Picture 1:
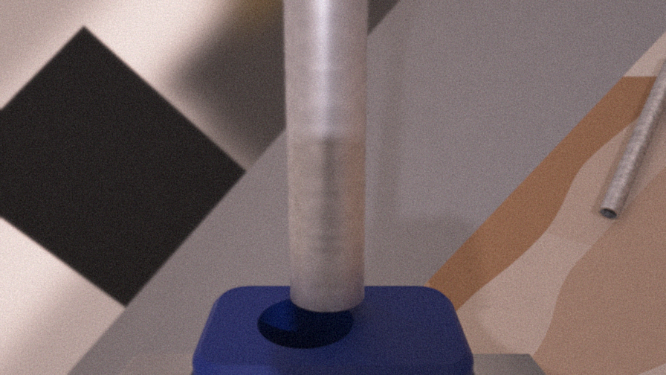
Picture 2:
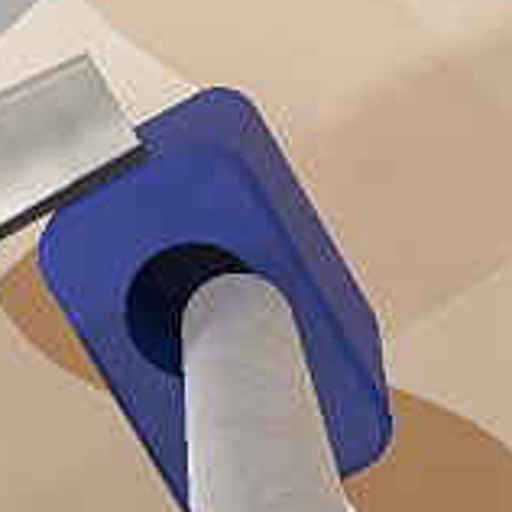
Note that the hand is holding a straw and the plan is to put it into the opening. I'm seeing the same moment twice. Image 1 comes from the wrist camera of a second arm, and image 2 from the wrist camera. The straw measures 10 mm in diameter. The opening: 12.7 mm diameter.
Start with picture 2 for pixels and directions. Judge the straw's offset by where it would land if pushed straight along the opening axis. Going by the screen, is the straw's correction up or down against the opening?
The correction is up on the screen.
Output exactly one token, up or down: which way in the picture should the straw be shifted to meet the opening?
up
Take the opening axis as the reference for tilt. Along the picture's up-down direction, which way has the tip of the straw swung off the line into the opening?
Downward
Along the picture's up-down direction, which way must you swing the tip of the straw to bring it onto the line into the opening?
Upward
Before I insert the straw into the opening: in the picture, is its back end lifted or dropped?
Lifted
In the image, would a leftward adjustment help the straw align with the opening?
Yes
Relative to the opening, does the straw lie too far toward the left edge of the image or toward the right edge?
It lies too far toward the right edge.
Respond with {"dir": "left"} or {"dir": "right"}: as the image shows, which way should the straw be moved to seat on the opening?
{"dir": "left"}
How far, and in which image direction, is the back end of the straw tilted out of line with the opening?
3° to the right
